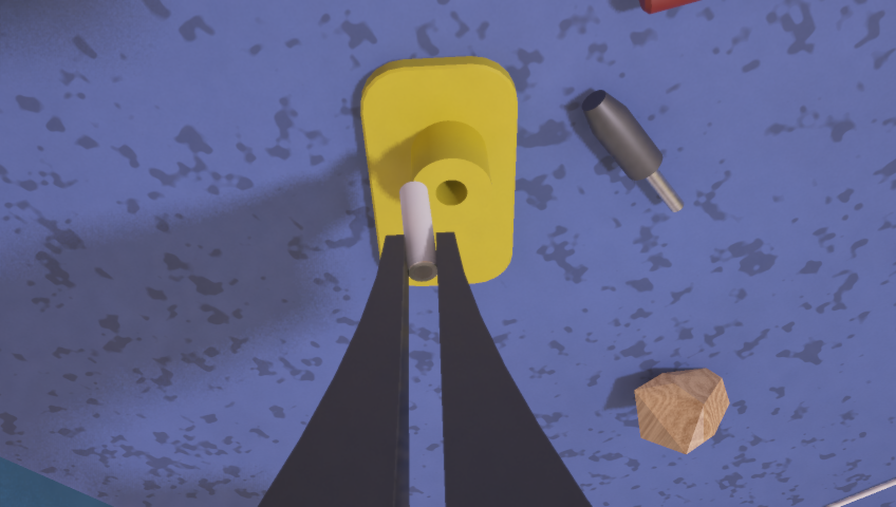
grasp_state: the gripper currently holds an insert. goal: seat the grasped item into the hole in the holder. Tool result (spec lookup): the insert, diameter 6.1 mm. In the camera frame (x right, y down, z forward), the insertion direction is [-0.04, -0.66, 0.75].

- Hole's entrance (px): [451, 192]
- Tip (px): [413, 191]
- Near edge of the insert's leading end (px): [413, 181]
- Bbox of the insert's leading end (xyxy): [399, 181, 427, 202]
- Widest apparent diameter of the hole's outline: 32 px
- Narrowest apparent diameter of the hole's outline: 26 px
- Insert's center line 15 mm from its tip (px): [419, 242]
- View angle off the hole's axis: 36°
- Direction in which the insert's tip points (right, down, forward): [-0.12, -0.73, 0.67]
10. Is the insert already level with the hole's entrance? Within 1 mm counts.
No
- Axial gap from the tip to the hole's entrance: 5.3 mm
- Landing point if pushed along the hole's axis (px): [413, 177]
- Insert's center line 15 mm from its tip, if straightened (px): [413, 236]
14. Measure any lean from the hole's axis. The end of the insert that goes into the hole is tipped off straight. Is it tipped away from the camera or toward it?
toward
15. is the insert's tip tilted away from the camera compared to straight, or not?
no
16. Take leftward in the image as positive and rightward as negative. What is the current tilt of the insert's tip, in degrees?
4°
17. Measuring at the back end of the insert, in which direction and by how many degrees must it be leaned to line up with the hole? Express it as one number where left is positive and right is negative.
+4°
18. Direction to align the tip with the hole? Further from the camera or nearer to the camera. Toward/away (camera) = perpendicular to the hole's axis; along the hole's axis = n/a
Further
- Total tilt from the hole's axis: 8°
